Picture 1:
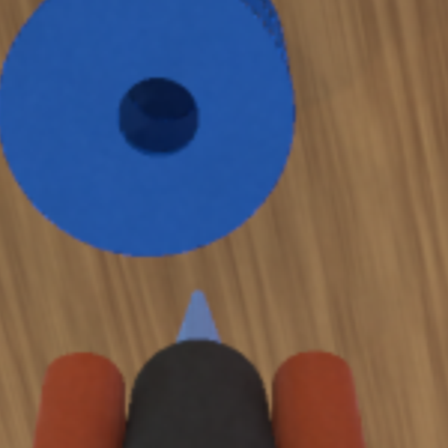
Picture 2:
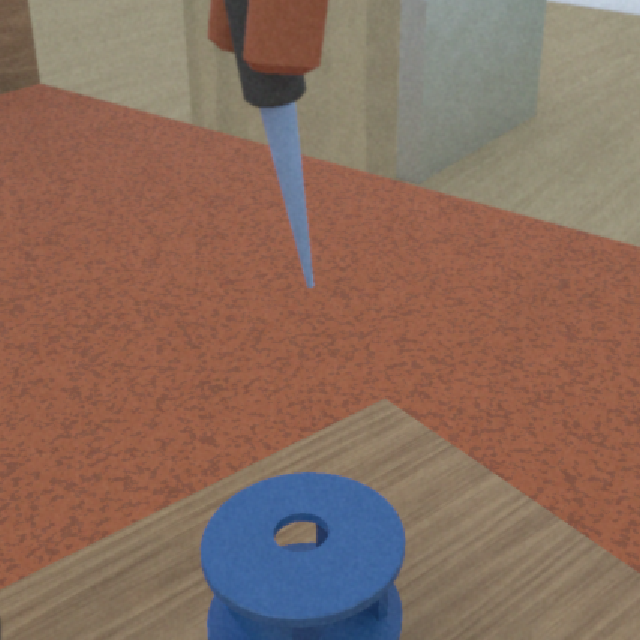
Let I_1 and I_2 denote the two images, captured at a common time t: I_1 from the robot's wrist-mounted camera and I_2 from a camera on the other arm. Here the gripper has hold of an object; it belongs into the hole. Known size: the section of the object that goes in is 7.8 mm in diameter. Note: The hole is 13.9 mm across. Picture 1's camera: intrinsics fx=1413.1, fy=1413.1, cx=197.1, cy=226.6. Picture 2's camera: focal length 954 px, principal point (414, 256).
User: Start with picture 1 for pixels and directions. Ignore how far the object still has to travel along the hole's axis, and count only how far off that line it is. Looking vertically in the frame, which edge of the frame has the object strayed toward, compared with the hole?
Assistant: The bottom edge

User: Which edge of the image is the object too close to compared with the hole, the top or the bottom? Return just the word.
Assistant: bottom

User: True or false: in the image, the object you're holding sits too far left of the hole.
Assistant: False

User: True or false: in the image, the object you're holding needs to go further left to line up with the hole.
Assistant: True

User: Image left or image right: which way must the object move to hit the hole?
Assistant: Image left

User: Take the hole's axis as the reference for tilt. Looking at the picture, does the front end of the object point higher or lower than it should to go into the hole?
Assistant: lower
